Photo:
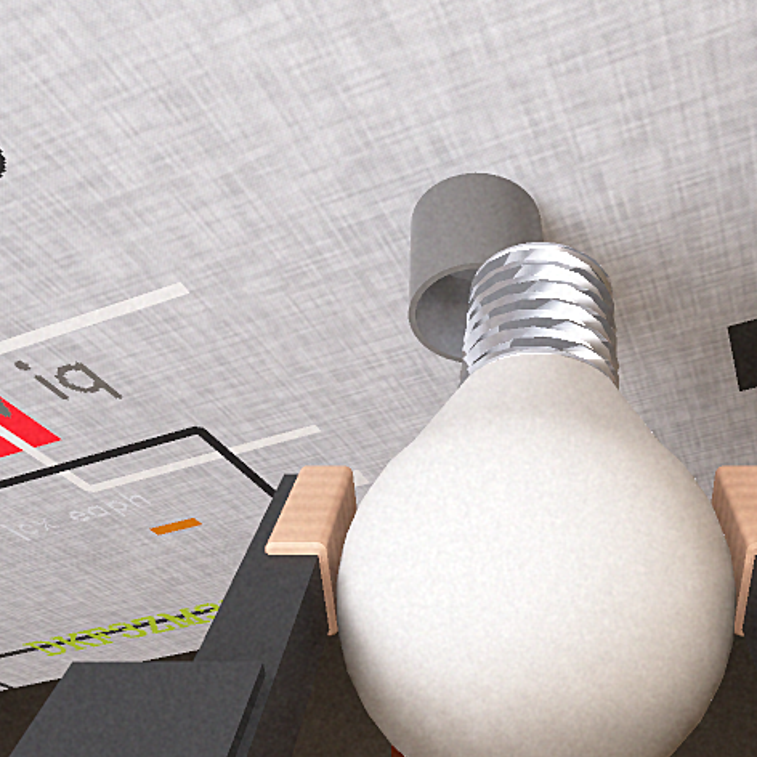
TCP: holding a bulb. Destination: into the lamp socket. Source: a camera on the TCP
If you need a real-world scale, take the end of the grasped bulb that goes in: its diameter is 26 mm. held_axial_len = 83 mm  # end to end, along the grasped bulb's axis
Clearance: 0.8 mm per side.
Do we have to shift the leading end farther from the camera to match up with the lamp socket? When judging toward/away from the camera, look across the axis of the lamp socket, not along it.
yes
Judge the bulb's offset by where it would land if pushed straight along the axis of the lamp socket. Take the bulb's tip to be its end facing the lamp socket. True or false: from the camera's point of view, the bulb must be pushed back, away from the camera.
True
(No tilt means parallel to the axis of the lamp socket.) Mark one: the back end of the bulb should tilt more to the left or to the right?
right
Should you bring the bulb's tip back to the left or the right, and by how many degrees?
The left, 5°
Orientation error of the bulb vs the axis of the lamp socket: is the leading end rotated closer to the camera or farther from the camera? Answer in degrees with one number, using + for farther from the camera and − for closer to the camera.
1
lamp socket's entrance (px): [480, 316]
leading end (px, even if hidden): [540, 295]
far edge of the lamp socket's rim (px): [485, 359]
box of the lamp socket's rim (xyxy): [415, 268, 544, 359]
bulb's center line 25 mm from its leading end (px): [538, 404]
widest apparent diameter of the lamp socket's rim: 129 px
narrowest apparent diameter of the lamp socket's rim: 91 px
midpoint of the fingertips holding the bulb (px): [533, 508]
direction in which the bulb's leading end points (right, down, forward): [0.03, -0.79, 0.61]
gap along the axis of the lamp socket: 17.7 mm
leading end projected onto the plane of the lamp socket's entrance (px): [533, 229]
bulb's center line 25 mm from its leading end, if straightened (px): [553, 406]
